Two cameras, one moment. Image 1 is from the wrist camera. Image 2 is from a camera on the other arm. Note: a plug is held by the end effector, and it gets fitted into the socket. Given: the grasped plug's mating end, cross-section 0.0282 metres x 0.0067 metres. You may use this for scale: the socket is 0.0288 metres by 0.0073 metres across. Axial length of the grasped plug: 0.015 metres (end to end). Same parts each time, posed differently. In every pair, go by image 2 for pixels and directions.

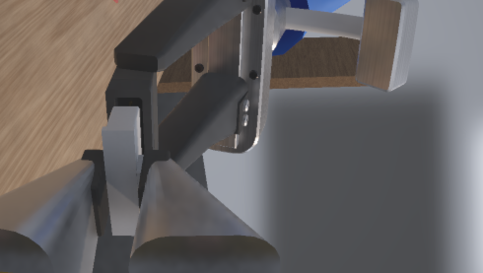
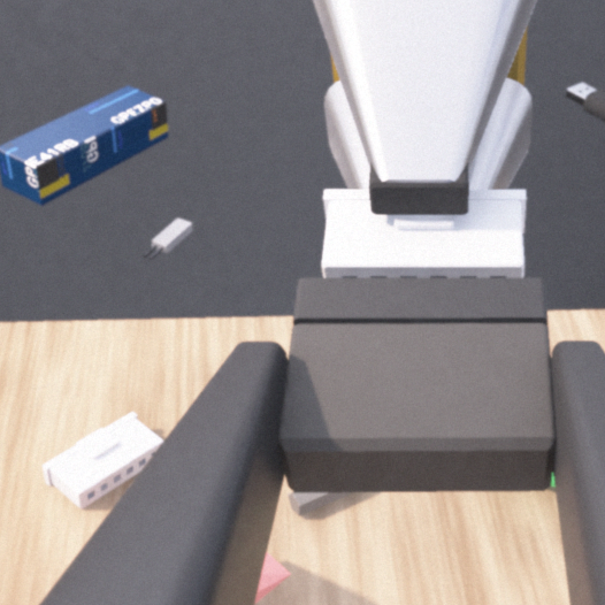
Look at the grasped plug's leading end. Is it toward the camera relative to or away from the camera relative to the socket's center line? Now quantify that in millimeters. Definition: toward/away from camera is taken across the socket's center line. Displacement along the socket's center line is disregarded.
0 mm
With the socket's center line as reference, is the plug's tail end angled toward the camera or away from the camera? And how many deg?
0 degrees
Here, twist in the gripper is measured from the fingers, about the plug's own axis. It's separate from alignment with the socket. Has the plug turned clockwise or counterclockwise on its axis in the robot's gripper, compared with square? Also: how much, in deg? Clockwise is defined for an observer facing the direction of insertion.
0 degrees
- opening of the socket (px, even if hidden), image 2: (423, 306)
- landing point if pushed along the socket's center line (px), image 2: (423, 306)
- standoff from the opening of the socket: 5 mm

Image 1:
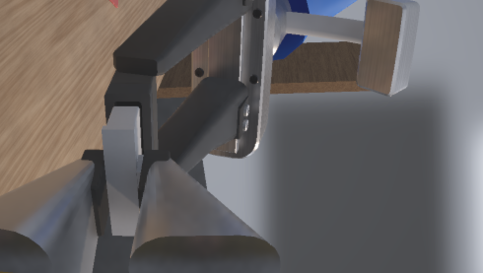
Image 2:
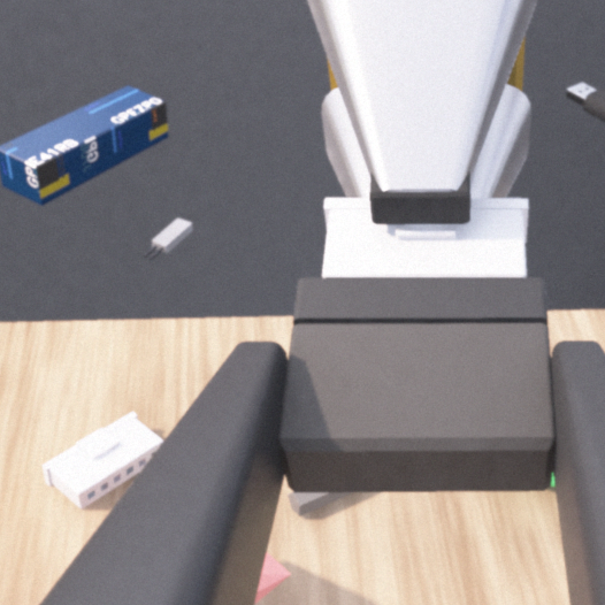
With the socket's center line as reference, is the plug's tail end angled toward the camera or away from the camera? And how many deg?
0 degrees
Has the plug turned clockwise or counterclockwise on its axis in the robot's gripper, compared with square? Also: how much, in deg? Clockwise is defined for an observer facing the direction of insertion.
0 degrees
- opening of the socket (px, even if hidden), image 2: (423, 306)
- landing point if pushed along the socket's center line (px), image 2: (424, 306)
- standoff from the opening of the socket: 3 mm

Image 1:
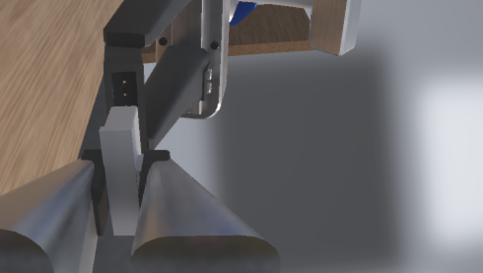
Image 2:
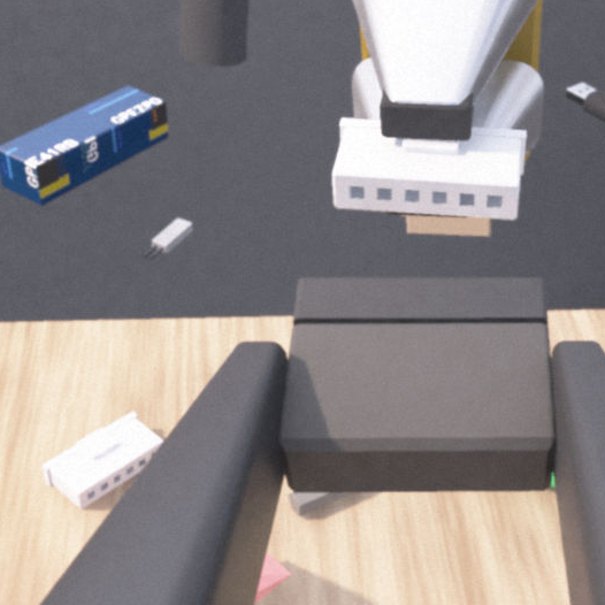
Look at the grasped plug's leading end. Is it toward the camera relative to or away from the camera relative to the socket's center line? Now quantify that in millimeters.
0 mm
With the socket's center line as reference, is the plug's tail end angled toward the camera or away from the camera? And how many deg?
away, 8 degrees
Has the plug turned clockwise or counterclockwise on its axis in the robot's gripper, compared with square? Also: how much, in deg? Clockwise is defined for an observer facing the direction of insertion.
counterclockwise, 2 degrees
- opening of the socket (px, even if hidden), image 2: (423, 306)
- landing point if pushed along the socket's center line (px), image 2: (422, 306)
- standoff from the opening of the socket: 22 mm

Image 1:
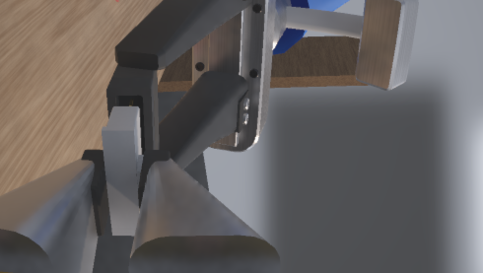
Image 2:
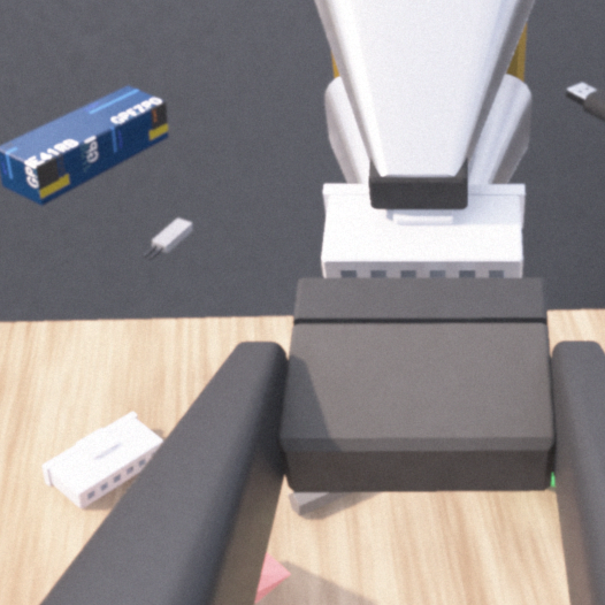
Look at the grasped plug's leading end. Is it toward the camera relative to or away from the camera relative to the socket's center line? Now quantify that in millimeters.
0 mm
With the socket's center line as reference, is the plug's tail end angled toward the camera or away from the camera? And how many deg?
0 degrees
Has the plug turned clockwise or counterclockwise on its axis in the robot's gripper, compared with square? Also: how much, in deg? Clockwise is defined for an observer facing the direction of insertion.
0 degrees
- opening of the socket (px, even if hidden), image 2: (423, 306)
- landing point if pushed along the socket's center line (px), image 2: (422, 306)
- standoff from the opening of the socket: 6 mm

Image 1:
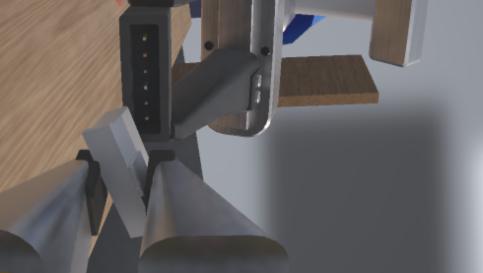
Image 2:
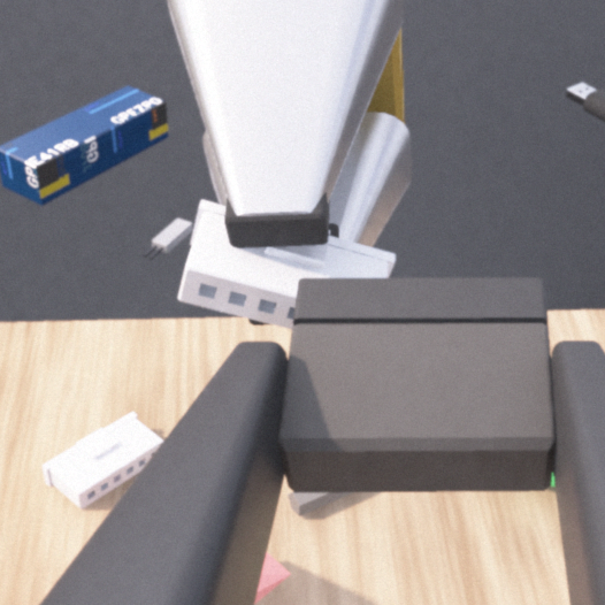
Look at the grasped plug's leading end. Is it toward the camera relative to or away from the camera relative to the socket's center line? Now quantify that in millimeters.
away, 6 mm
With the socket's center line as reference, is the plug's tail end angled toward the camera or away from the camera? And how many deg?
away, 8 degrees
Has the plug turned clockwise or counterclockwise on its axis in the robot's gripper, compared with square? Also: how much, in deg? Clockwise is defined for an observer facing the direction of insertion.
counterclockwise, 20 degrees
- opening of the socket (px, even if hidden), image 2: (423, 306)
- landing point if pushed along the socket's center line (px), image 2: (280, 319)
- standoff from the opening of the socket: 2 mm
